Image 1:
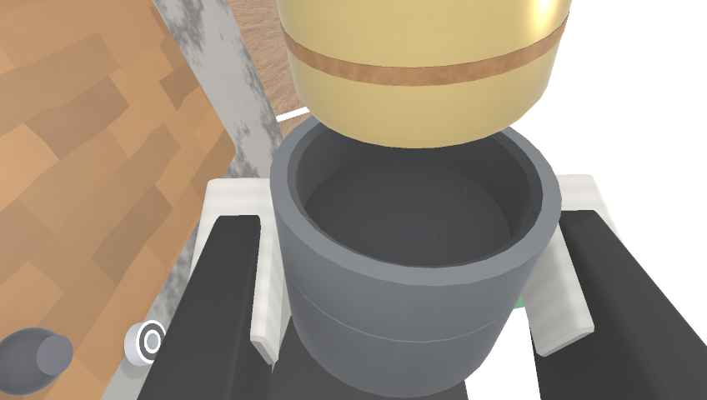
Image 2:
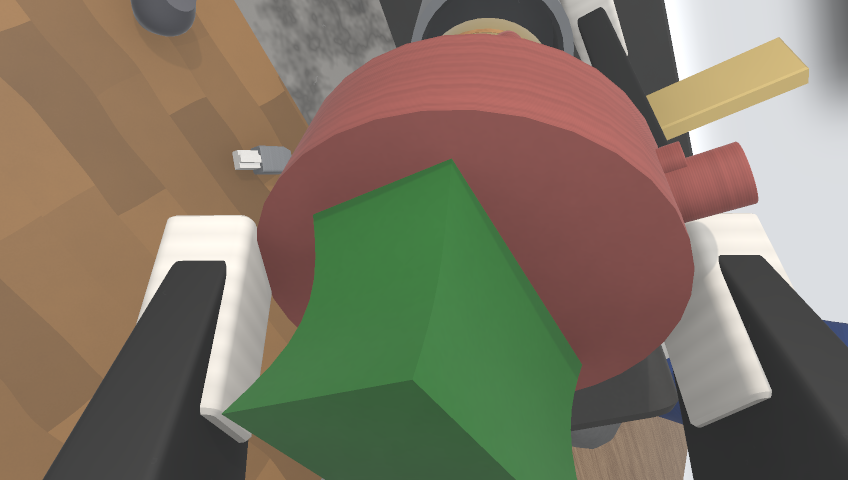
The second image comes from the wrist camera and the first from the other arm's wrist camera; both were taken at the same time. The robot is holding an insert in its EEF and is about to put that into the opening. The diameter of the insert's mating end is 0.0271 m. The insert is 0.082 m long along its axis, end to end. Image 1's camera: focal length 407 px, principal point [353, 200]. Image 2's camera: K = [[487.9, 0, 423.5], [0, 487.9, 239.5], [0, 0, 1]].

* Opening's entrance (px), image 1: [412, 167]
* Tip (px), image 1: [415, 76]
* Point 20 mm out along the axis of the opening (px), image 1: [436, 8]
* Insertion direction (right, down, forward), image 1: [-0.02, 0.72, 0.69]
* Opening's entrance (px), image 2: [490, 61]
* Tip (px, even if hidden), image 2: [486, 81]
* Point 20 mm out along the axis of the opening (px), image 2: [493, 98]
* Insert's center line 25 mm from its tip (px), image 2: [478, 149]
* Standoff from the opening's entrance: 12.5 mm
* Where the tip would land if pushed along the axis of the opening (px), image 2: [484, 60]
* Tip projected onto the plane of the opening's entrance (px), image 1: [404, 163]

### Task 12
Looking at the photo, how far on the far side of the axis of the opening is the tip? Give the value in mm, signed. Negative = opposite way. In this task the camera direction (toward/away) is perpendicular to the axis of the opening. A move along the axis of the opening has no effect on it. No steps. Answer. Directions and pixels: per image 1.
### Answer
0.6

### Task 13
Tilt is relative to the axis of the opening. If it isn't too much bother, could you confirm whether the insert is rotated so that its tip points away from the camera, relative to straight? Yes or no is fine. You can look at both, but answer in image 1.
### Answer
Yes

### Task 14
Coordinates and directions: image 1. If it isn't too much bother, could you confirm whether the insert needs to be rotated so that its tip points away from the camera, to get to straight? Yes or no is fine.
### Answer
No

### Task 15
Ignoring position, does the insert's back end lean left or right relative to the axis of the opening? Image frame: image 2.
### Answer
Left
